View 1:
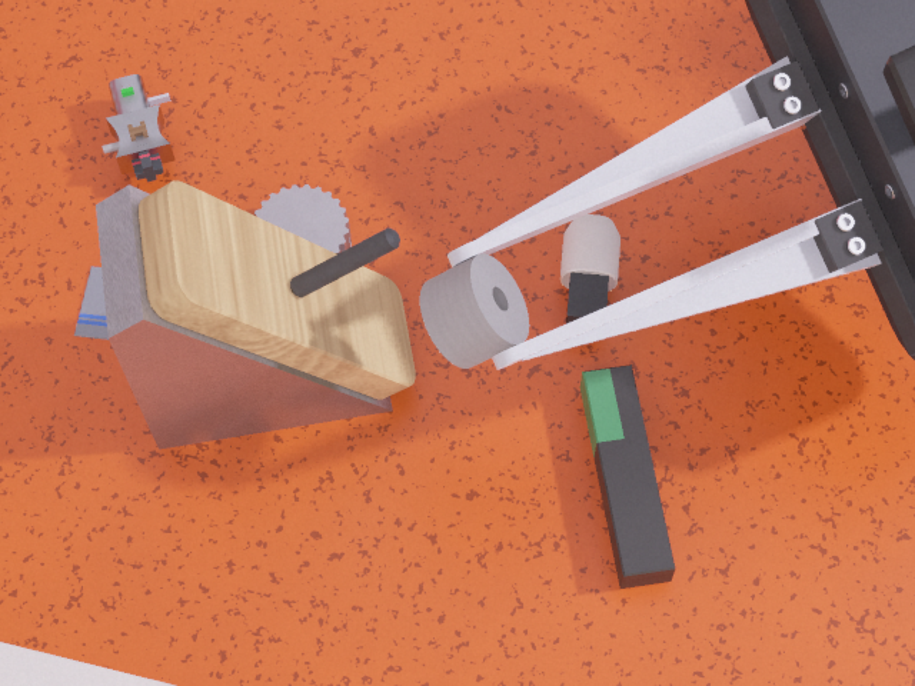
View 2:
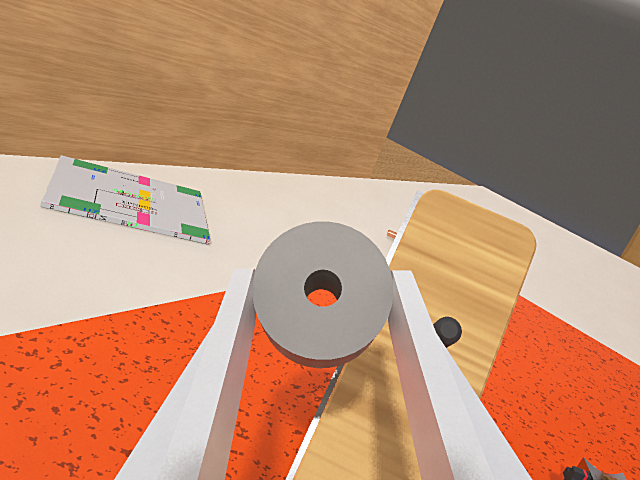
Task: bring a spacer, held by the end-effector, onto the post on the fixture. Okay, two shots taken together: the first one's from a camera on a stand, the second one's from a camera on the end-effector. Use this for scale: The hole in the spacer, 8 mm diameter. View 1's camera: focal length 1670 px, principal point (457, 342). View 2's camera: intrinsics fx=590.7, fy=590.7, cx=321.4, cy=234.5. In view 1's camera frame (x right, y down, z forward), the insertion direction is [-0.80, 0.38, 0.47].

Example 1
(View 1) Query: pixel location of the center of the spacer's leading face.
(449, 324)

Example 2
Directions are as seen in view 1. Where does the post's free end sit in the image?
(395, 236)

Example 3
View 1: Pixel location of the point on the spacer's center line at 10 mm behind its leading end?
(475, 311)

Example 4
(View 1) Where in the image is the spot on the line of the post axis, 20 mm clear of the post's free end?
(446, 209)

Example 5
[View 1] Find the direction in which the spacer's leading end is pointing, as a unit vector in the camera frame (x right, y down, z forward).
[-0.79, 0.38, 0.47]

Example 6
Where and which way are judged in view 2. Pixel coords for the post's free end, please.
(449, 329)

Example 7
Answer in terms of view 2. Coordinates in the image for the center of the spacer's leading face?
(321, 305)

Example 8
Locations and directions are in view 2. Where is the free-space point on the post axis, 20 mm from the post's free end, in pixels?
(468, 316)

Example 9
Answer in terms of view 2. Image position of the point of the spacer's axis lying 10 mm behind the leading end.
(322, 297)

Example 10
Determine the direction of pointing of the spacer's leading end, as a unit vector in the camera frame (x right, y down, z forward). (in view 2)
[-0.02, 0.31, 0.95]

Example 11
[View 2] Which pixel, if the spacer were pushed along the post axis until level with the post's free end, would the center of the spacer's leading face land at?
(320, 311)

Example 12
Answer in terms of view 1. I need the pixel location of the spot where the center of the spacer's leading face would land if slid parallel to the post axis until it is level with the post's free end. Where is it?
(430, 333)

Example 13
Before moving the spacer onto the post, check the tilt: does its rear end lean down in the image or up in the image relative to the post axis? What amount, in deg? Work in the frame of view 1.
0.4° up

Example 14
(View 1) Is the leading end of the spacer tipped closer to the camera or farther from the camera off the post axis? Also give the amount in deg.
0.2° farther

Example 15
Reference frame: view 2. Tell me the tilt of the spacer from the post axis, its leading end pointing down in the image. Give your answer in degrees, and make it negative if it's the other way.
0.2
